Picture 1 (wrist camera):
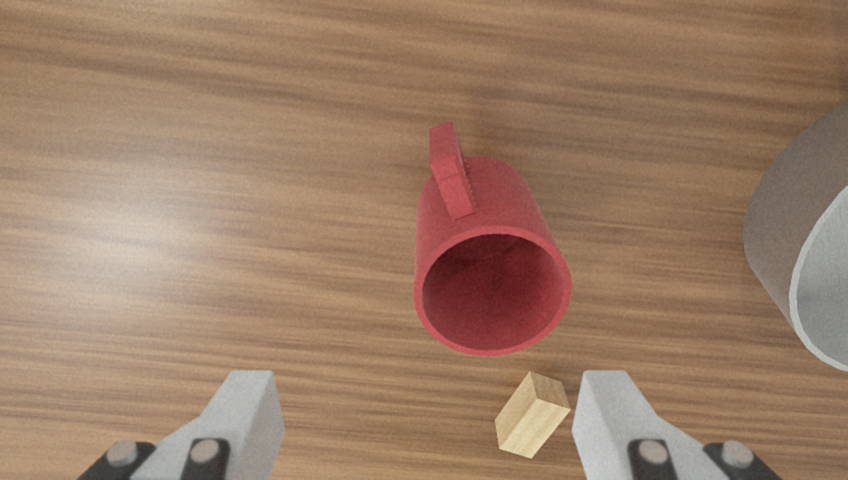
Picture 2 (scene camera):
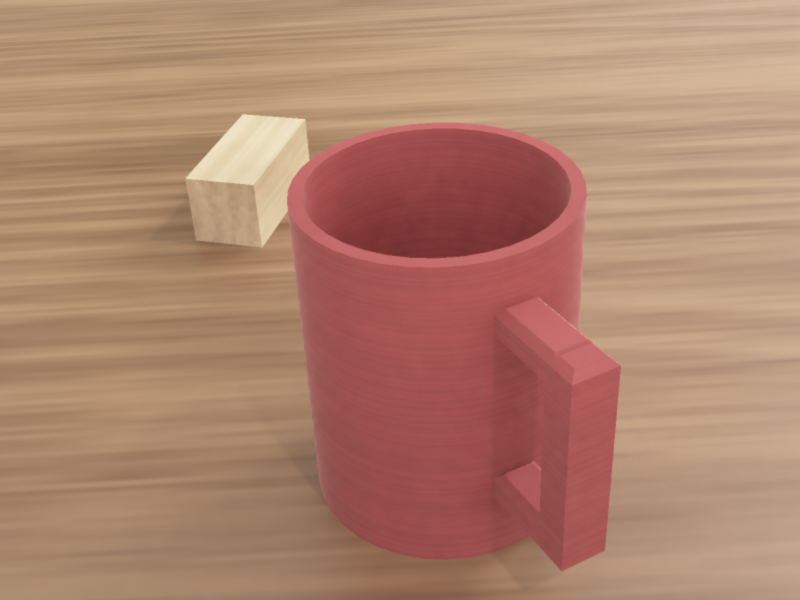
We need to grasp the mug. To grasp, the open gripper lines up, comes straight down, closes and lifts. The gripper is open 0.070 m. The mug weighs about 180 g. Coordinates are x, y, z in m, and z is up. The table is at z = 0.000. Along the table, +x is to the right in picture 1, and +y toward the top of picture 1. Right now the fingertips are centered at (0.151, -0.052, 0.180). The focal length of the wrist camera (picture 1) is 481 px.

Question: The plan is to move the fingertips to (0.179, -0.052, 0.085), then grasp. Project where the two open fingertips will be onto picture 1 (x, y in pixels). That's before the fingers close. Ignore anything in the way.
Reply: (410, 223) and (582, 223)

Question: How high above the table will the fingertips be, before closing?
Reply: 0.085 m

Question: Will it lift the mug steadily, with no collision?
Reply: No
